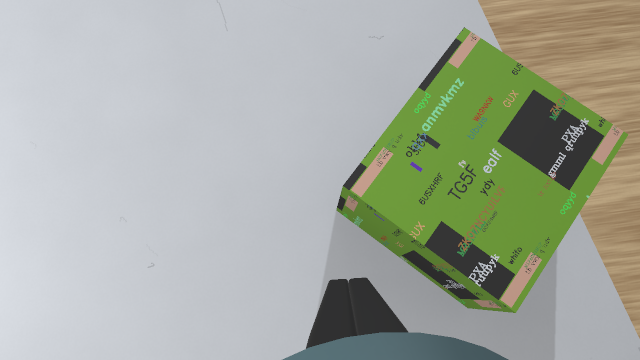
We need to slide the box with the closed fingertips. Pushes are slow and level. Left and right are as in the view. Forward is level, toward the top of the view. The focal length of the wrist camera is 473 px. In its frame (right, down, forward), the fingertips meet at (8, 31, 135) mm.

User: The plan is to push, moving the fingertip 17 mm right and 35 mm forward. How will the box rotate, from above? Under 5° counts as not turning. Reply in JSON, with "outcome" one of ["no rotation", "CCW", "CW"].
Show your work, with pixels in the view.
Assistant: The push goes from (348, 289) to (401, 172).
In the view, it goes mostly up.
The center of mass is at (466, 176). Projected to the push's height, it's at (482, 164).
The push's line passes left of the center of mass.
Pushing up, left of the center of mass, turns it clockwise.
Answer: {"outcome": "CW"}

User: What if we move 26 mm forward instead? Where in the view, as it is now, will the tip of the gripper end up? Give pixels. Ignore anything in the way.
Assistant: (347, 200)
